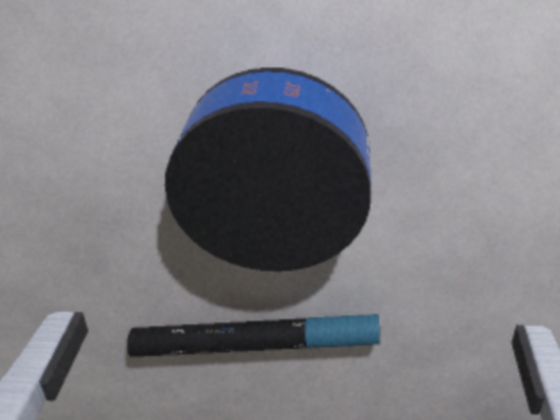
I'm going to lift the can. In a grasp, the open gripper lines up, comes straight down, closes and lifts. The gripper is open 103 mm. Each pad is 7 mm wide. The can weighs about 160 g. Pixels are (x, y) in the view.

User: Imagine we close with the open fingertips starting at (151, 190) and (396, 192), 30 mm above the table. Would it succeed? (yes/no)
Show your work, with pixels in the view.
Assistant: Way in: clear.
The fingers overlap it by 5 mm from their tips.
Width at the pads: 84 mm
Once gripped, the pads press on it head-on.
Weight: about 160 g
Center of mass: (273, 172), 1 mm horizontally from the middle of where it's gripped
The pads can hold that.
Answer: yes
